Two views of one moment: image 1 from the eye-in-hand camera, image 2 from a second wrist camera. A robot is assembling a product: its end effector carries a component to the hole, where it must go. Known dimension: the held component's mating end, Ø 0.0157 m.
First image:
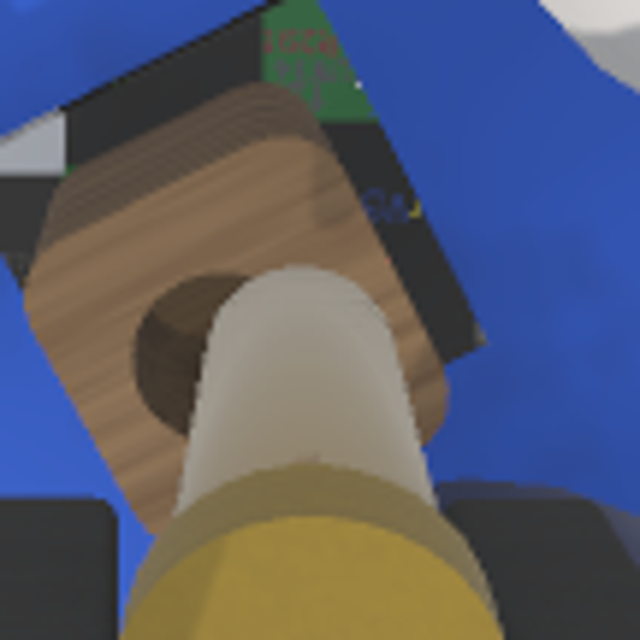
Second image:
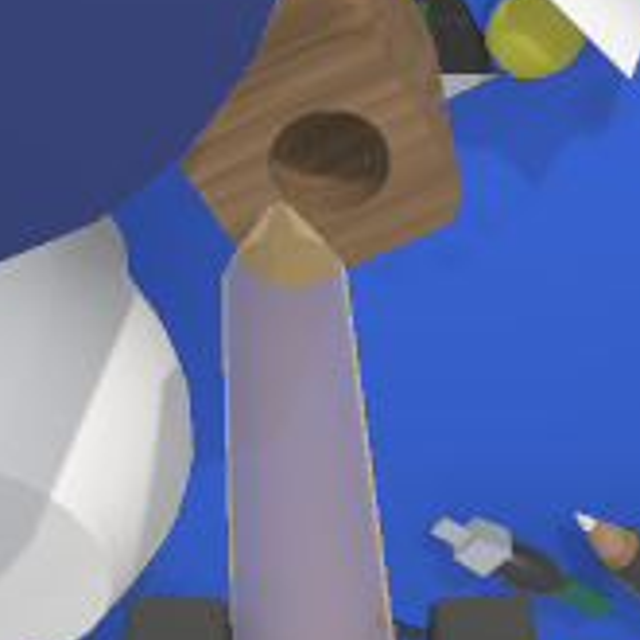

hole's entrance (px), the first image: (221, 359)

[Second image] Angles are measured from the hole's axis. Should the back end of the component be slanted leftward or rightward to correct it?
It should be slanted leftward.

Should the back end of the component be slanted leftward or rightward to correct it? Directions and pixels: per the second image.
It should be slanted leftward.
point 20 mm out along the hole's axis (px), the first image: (227, 418)
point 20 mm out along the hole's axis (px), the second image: (332, 252)

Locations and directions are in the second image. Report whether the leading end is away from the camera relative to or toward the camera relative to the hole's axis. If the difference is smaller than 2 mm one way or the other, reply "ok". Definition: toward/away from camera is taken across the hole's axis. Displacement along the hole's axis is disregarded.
away

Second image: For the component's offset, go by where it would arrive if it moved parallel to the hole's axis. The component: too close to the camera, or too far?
Too far

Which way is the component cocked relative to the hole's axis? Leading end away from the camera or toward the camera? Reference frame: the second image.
toward
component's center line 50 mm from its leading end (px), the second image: (302, 506)
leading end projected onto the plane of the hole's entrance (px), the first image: (295, 313)

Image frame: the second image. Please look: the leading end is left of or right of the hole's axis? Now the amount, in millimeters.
left, 6.8 mm

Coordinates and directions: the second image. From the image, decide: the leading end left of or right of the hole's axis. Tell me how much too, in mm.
left, 6.8 mm
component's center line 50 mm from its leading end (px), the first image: (304, 469)
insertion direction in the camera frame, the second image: [-0.02, -0.52, 0.85]
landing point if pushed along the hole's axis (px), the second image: (279, 191)
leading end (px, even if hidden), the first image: (299, 327)
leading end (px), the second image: (279, 215)
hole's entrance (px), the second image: (329, 163)
